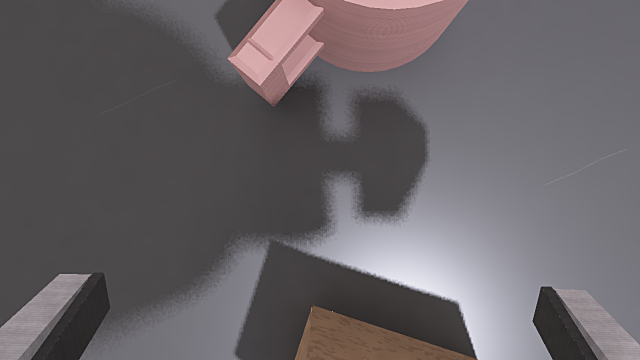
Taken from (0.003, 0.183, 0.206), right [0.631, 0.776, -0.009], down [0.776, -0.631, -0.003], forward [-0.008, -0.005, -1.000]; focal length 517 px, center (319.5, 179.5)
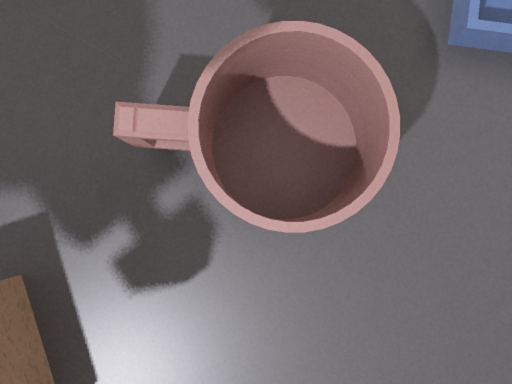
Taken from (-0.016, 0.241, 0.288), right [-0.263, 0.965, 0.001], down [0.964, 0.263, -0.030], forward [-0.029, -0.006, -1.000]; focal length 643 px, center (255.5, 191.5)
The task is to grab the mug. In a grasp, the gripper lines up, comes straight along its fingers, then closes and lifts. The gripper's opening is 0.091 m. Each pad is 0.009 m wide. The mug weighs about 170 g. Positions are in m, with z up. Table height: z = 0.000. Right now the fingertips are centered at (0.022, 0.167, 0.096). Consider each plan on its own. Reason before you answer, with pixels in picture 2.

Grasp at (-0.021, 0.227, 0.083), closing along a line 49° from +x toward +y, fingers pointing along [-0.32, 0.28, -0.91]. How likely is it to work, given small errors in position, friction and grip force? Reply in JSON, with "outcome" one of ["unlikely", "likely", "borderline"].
Open fingertips: (136, 66) and (294, 302)
Their height above the table: 0.083 m
Way in: clear.
Between the pads: nothing. They close 0.006 m short of it.
Answer: {"outcome": "unlikely"}

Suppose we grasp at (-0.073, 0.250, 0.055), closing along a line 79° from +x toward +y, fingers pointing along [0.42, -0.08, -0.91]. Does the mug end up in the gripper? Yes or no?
Open fingertips: (207, 13) and (431, 121)
Their height above the table: 0.055 m
Way in: clear.
The fingers overlap it by 0.022 m from their tips.
They meet a corner or a slope.
That's too steep for friction to hold.
Answer: No
